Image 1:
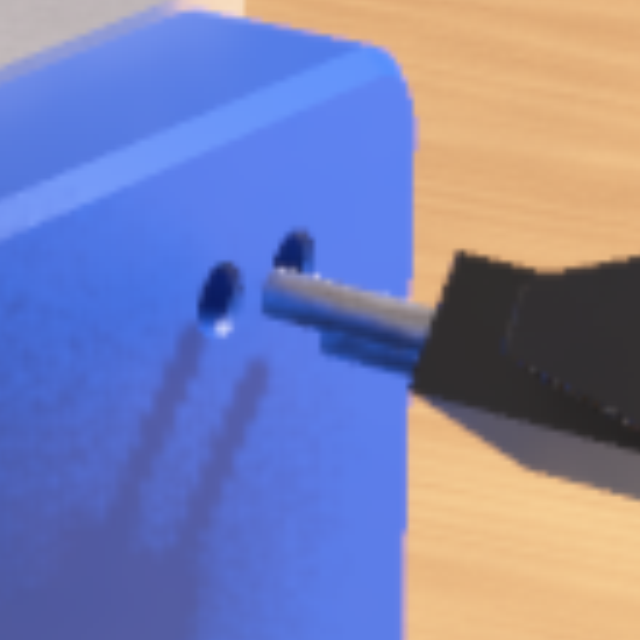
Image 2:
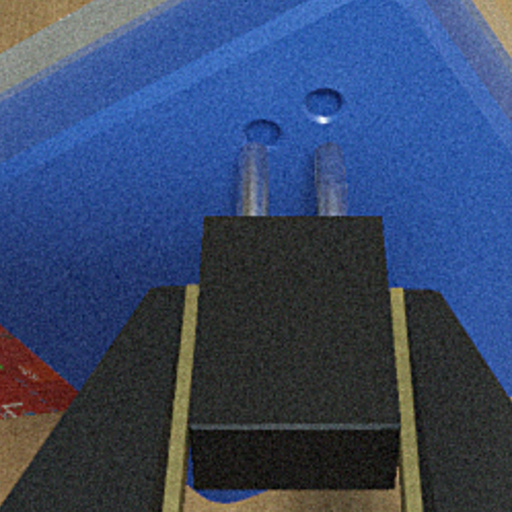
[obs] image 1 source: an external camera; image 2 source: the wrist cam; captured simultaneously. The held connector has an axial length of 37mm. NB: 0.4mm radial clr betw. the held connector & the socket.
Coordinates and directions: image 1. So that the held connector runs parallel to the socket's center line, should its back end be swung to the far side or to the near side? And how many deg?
near side, 1°
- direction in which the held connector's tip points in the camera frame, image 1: [-0.84, -0.24, 0.48]
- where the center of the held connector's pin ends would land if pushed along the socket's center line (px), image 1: (250, 299)
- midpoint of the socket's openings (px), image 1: (257, 283)
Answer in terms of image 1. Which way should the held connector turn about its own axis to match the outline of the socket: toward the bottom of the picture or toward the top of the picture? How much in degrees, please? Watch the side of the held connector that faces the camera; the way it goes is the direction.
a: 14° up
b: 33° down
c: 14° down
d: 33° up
b
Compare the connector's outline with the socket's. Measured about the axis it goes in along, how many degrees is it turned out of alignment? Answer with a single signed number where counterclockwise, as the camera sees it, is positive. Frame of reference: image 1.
-33 degrees
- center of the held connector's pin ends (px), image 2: (291, 153)
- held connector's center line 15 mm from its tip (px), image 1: (510, 366)
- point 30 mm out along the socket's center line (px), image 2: (291, 338)
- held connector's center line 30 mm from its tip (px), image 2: (294, 388)
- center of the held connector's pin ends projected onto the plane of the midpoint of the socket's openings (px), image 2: (291, 129)
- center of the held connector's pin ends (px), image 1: (304, 312)
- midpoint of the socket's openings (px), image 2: (292, 121)
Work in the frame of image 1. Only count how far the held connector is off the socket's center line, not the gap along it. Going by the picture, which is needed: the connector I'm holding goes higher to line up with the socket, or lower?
higher
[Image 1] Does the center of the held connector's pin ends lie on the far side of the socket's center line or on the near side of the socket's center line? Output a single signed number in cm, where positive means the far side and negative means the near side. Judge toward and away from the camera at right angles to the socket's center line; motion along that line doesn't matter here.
0.0
